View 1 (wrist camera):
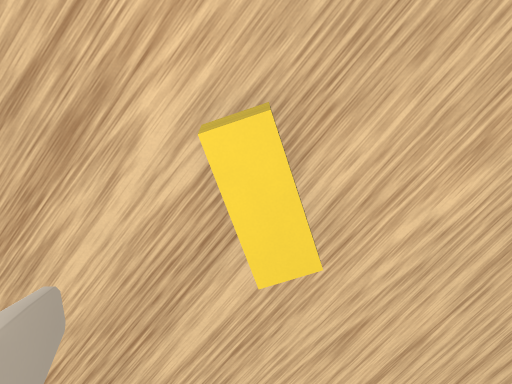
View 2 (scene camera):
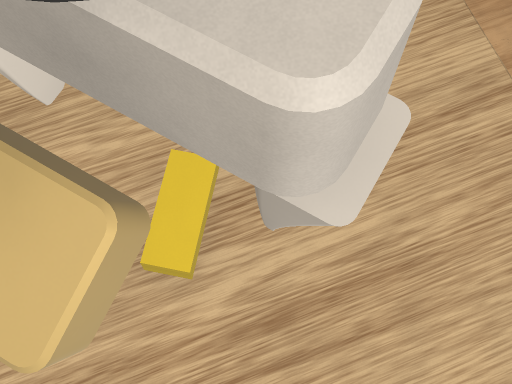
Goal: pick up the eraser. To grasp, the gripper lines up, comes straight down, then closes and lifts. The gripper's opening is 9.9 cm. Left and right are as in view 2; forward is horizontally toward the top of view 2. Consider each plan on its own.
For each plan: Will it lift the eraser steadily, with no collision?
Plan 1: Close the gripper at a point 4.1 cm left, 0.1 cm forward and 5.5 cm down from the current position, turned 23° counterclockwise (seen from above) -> No
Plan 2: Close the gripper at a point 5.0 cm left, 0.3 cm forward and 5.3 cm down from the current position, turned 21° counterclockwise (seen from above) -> No
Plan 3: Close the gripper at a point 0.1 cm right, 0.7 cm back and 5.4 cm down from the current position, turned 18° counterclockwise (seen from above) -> Yes
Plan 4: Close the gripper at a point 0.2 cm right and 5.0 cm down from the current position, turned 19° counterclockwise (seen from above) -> Yes
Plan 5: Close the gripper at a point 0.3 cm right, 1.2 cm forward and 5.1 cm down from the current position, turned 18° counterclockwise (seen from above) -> Yes
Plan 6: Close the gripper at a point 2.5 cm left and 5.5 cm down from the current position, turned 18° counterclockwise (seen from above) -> Yes
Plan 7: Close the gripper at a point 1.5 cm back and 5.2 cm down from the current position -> Yes
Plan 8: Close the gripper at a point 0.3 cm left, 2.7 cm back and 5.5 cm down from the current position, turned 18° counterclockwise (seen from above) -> Yes
